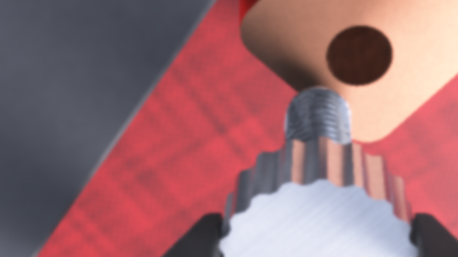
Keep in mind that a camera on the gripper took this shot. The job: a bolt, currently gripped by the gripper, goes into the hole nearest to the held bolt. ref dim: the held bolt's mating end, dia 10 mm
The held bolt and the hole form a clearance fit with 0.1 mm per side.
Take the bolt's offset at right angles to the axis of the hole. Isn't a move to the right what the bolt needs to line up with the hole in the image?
Yes
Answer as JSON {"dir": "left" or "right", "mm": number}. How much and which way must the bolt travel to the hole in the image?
{"dir": "right", "mm": 7.9}
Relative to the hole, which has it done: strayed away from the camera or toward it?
away
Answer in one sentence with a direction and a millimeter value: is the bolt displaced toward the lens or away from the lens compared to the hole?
It is displaced 7.3 mm away from the lens.
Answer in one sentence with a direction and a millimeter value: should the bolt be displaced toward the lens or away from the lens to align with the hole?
It should be displaced 7.3 mm toward the lens.
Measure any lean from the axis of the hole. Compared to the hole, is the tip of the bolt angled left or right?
Right.
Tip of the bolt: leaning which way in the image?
Right
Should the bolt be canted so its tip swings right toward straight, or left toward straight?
Left
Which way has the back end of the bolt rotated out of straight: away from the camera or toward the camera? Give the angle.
Away from the camera, 2°
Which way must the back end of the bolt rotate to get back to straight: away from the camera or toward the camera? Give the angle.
Toward the camera, 2°
